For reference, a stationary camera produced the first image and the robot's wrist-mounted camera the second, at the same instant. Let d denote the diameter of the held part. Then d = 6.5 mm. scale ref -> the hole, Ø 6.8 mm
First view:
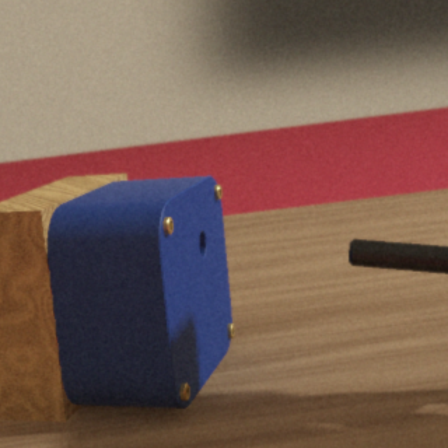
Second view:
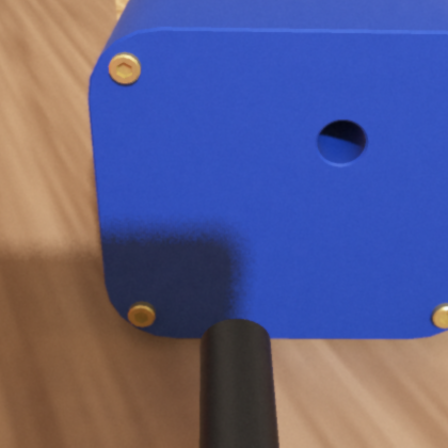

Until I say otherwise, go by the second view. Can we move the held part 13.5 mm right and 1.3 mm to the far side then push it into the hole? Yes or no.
No. Swing the held part's tail end 3° left and 8° to the near side, pivoting on its tip. Then make that move, and guide it straight in.
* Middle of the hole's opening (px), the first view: (203, 244)
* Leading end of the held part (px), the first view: (349, 252)
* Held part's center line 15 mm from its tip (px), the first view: (414, 257)
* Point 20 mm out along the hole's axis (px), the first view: (277, 241)
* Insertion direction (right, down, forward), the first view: [-0.94, 0.06, 0.33]
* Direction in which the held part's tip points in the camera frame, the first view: [-0.96, -0.06, 0.26]
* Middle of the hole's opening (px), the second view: (341, 143)
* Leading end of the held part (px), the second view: (235, 336)
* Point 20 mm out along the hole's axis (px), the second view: (357, 221)
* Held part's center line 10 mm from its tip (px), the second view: (238, 428)
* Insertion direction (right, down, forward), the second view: [-0.02, -0.44, 0.90]
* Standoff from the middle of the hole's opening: 40.0 mm
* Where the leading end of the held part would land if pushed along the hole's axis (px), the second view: (244, 142)
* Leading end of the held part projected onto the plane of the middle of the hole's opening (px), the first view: (189, 256)
